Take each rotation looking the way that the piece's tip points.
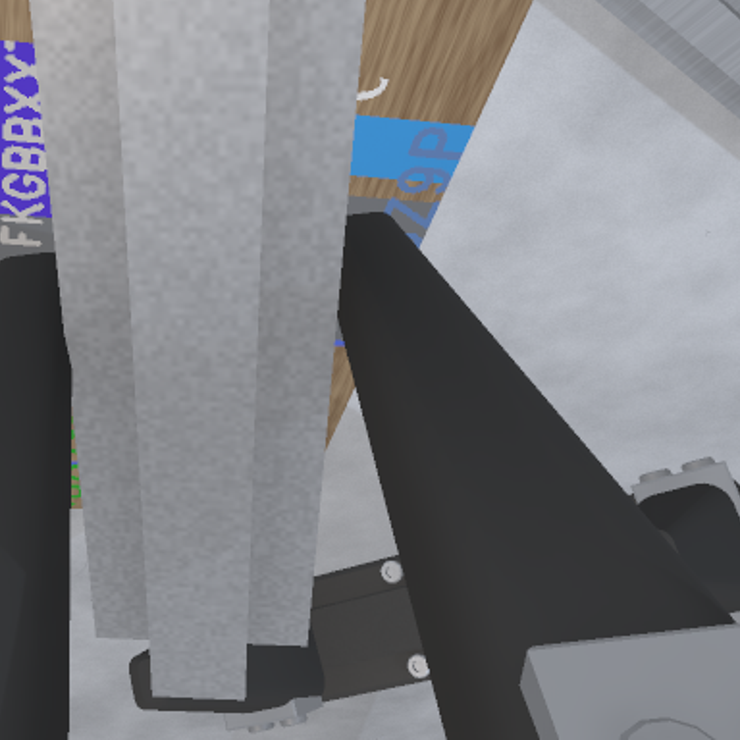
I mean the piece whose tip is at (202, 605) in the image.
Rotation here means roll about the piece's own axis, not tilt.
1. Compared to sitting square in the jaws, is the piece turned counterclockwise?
no
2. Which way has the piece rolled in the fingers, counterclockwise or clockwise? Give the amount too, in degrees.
clockwise, 6.3°
